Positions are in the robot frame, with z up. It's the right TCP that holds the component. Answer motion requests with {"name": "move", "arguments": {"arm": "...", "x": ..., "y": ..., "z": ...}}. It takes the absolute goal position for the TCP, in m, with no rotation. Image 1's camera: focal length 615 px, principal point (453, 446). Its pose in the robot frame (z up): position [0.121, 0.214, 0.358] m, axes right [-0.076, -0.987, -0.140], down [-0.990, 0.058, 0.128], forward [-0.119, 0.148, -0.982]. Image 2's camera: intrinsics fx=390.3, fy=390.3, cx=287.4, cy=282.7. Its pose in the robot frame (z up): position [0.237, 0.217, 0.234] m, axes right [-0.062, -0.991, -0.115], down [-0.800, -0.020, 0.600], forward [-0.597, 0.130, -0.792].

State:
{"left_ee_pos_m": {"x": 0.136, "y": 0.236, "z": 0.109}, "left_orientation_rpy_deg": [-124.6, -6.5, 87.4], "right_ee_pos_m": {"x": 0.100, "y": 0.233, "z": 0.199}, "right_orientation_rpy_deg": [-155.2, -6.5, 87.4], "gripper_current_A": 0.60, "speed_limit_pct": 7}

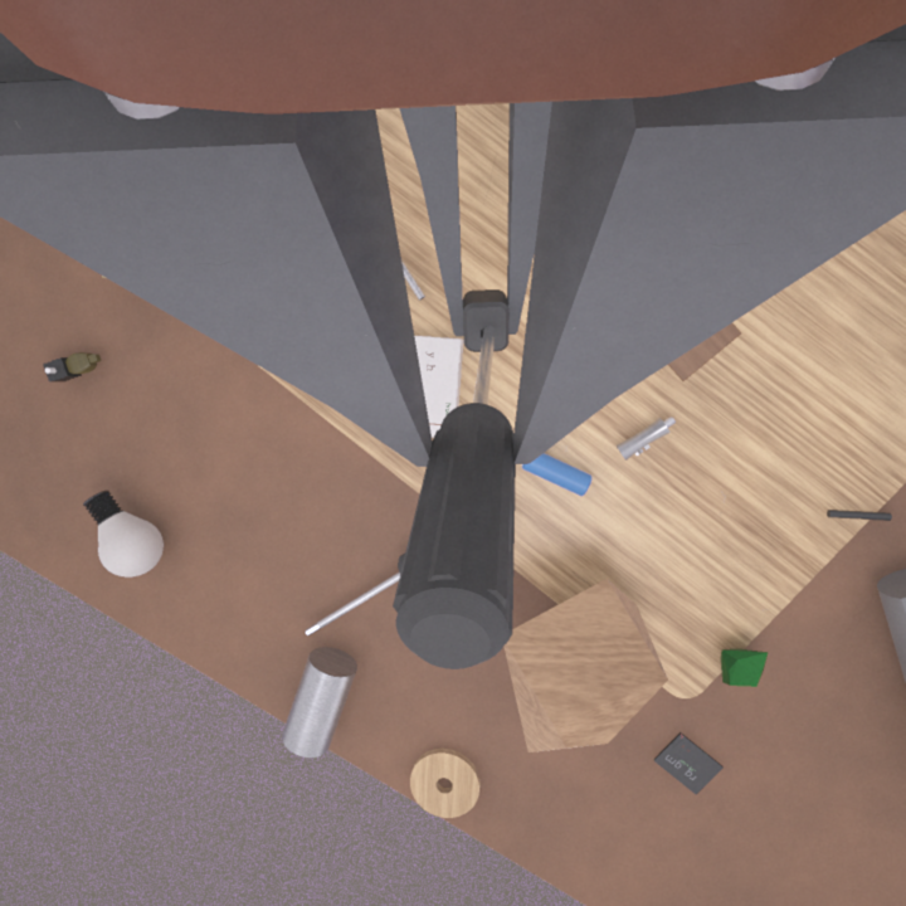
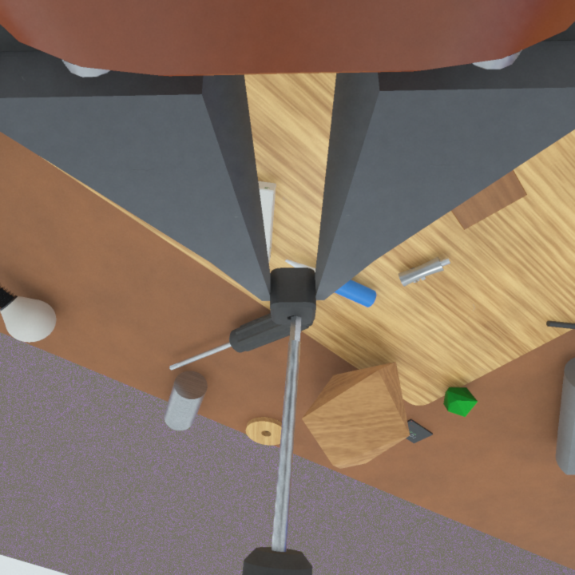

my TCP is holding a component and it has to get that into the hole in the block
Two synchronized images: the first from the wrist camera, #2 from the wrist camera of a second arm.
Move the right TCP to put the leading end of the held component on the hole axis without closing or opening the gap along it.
{"name": "move", "arguments": {"arm": "right", "x": 0.099, "y": 0.234, "z": 0.199}}
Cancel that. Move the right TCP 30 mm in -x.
{"name": "move", "arguments": {"arm": "right", "x": 0.070, "y": 0.233, "z": 0.199}}
